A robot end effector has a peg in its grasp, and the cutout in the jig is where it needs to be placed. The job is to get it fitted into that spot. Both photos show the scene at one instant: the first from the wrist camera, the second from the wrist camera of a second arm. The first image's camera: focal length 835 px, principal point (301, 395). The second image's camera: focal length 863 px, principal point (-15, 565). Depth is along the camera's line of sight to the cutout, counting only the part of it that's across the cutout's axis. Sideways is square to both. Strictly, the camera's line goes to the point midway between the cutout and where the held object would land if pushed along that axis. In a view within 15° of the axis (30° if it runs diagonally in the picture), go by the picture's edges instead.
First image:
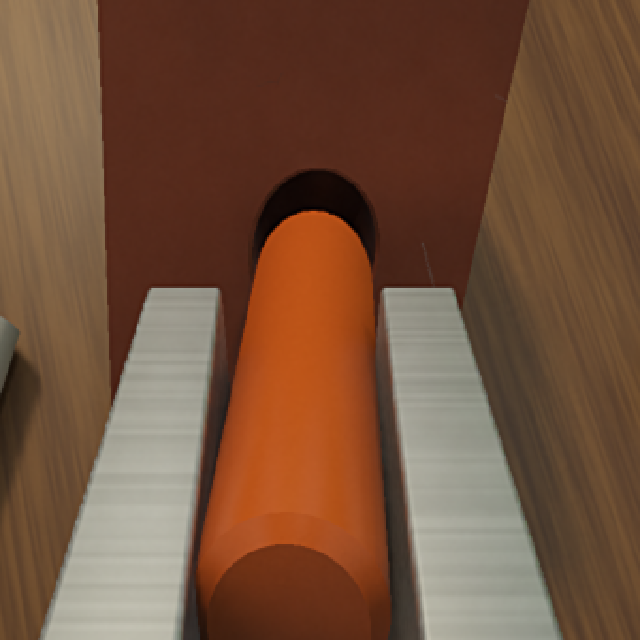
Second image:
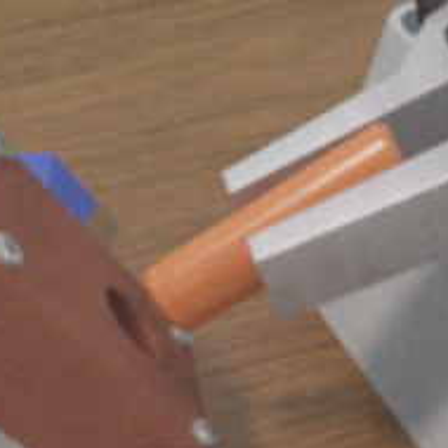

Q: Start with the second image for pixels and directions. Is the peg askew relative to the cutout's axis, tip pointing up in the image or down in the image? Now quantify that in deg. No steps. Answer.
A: 3° up
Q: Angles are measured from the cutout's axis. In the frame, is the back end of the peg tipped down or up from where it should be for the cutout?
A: down
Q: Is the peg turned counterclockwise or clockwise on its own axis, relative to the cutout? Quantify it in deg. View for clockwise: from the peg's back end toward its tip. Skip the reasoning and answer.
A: 5° counterclockwise
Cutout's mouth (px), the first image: (313, 253)
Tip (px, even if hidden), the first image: (313, 283)
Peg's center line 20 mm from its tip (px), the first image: (306, 390)
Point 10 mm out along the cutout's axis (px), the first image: (314, 292)
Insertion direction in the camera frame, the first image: [0.01, -0.54, 0.84]
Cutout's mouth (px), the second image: (133, 322)
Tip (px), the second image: (164, 304)
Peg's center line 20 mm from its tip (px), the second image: (259, 247)
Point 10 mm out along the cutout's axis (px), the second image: (176, 294)
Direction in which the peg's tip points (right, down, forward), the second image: [-0.75, 0.36, 0.56]
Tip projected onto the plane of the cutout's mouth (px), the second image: (135, 324)
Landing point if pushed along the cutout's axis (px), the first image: (313, 257)
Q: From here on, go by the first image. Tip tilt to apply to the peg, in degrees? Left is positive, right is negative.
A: +2°
